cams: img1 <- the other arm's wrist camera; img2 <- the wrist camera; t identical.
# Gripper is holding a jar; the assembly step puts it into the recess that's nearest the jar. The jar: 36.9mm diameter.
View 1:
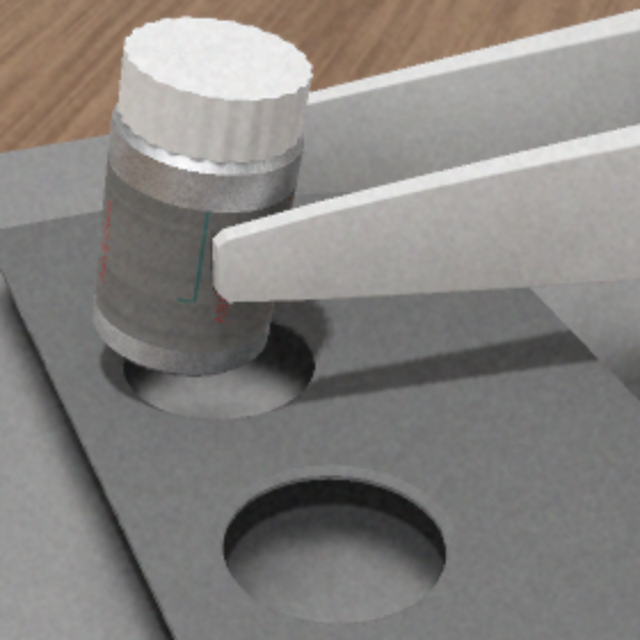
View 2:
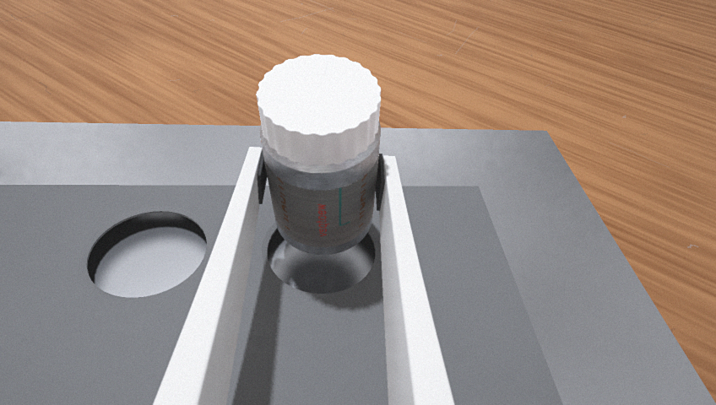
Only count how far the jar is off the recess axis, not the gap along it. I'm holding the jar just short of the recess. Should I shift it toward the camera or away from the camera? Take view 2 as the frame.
I should shift it toward the camera.

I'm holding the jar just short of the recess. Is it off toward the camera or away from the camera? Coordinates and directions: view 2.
It's off away from the camera.

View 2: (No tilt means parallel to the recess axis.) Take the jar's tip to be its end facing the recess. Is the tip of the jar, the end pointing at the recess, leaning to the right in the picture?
Yes

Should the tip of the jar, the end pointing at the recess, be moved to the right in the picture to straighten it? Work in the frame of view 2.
No

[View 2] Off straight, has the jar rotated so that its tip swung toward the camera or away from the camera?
Away from the camera

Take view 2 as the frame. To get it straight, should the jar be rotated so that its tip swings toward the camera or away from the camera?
Toward the camera

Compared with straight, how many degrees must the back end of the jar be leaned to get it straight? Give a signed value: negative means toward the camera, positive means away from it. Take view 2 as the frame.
+8°
